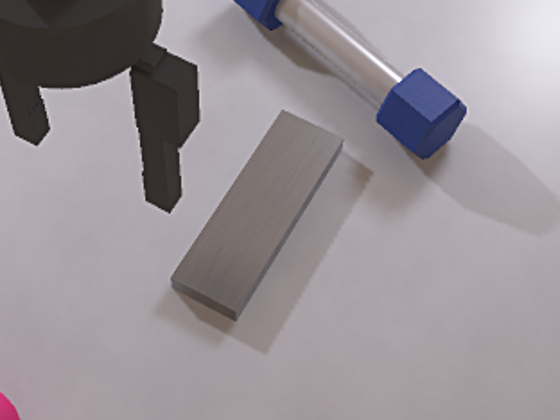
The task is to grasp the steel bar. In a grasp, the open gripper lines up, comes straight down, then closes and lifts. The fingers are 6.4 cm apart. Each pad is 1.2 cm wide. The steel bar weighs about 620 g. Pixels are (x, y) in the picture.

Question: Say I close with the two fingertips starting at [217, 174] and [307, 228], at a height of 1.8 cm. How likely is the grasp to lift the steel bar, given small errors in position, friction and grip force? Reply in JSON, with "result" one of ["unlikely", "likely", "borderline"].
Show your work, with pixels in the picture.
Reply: Way in: clear.
Between the pads: nothing. They close 0.4 cm short of it.
Answer: {"result": "unlikely"}
